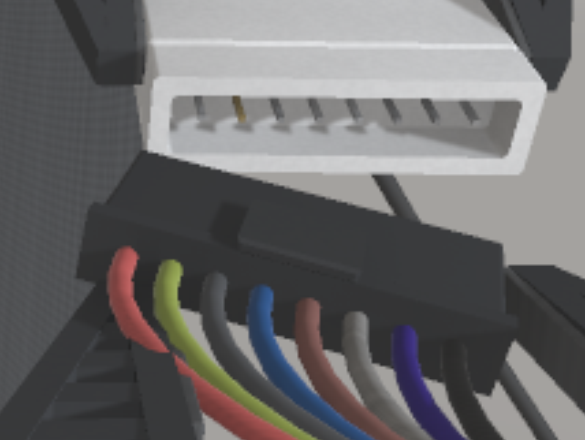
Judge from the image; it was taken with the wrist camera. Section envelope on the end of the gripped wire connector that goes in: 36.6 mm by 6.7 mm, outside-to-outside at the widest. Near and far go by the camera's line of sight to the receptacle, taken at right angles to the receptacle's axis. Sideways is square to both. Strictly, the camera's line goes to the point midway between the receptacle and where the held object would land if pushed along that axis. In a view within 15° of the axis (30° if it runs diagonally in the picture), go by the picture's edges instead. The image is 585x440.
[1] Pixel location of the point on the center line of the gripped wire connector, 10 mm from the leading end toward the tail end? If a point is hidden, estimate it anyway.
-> (295, 266)
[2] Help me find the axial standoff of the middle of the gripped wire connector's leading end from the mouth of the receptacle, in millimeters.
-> 11.7
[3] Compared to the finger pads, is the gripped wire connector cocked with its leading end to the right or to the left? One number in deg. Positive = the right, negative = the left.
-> +18.1
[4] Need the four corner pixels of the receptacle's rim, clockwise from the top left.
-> (172, 95), (523, 100), (507, 158), (166, 153)
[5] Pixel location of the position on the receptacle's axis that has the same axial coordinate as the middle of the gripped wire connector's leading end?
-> (367, 184)
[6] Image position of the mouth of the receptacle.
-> (342, 127)
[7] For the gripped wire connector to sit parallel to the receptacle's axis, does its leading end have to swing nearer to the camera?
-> Yes
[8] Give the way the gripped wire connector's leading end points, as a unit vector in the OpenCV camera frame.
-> [0.31, -0.45, 0.84]
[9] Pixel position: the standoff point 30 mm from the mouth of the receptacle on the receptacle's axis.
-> (415, 293)
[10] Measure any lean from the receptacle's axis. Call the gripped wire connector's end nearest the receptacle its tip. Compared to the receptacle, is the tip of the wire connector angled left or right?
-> Right.
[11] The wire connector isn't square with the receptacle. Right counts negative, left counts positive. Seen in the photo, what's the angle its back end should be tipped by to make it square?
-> -13.2°
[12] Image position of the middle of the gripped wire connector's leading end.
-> (308, 223)
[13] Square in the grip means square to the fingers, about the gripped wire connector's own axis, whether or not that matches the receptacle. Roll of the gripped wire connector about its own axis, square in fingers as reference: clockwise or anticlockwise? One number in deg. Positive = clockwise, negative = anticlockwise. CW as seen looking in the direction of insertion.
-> +9.3
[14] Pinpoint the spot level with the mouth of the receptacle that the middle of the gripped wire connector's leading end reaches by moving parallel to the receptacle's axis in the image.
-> (288, 165)
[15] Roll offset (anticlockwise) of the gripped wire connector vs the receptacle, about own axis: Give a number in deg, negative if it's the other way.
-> -6.2
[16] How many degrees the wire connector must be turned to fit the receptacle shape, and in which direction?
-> 6.2° counterclockwise
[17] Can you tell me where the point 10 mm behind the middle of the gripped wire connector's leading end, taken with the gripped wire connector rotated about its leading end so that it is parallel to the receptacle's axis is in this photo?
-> (328, 281)
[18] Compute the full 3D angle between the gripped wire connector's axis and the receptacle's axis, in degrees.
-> 19.7
